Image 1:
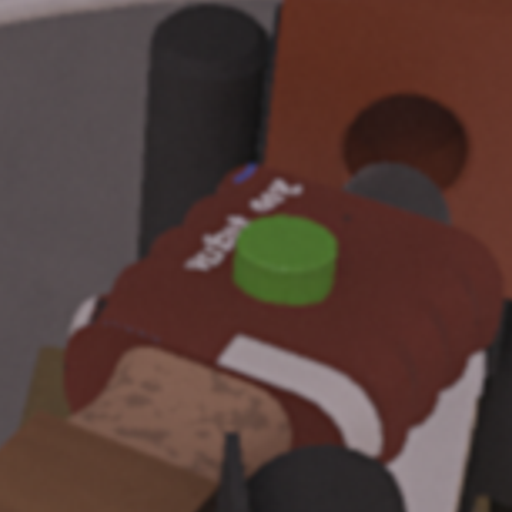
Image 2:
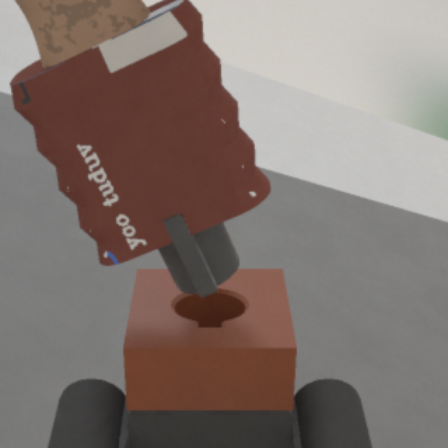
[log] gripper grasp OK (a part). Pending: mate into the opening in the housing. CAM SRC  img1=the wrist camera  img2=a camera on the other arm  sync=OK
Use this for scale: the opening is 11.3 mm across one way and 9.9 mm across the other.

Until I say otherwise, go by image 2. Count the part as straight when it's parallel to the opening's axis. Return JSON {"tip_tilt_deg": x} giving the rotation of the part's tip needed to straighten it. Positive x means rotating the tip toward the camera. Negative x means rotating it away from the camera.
{"tip_tilt_deg": 2}
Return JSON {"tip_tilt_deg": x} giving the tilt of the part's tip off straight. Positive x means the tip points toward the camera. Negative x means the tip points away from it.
{"tip_tilt_deg": -2}
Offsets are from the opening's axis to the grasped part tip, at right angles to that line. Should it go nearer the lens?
No
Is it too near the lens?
Yes
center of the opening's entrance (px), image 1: [405, 153]
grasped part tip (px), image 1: [398, 213]
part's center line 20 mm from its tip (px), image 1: [282, 335]
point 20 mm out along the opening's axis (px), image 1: [401, 283]
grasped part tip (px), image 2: [209, 274]
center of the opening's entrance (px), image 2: [210, 304]
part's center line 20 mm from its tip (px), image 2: [143, 136]
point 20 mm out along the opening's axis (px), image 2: [210, 160]
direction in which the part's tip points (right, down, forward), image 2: [0.40, 0.76, 0.51]
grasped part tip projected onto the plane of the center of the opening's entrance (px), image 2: [209, 312]
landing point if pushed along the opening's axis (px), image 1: [399, 180]
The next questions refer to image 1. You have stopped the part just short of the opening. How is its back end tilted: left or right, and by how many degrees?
Left, 23°
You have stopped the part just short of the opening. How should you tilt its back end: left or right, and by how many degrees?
Right, 23°
